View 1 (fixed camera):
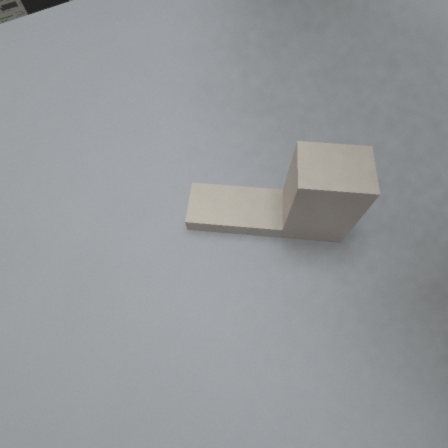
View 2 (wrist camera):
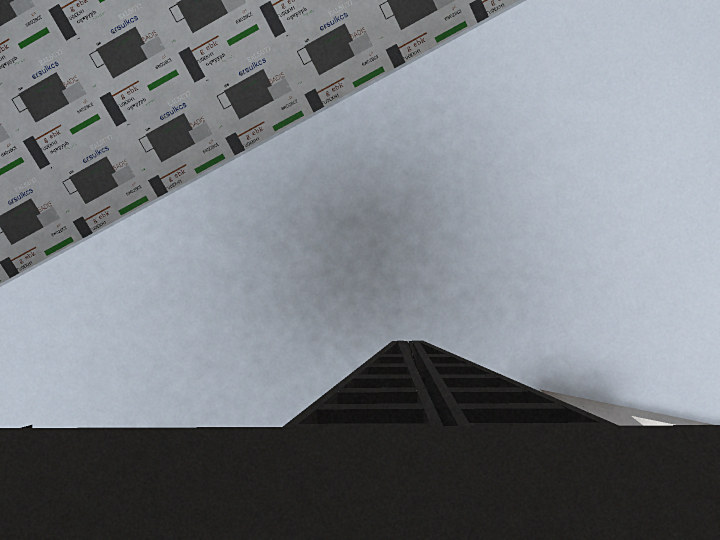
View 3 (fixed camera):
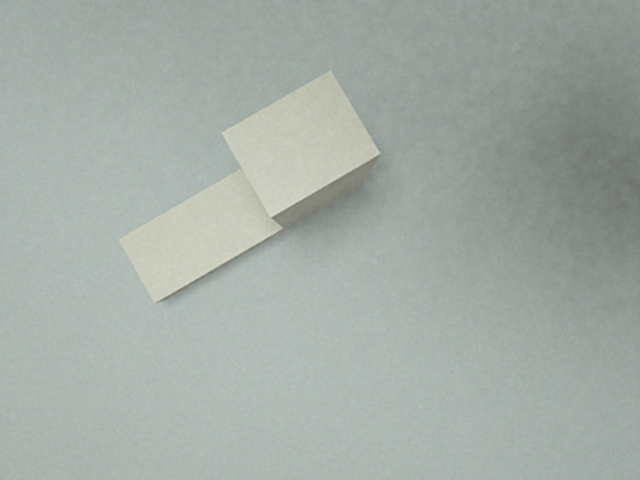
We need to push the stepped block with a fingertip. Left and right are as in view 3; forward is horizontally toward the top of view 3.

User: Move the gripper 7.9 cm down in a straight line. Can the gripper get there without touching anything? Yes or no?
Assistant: Yes
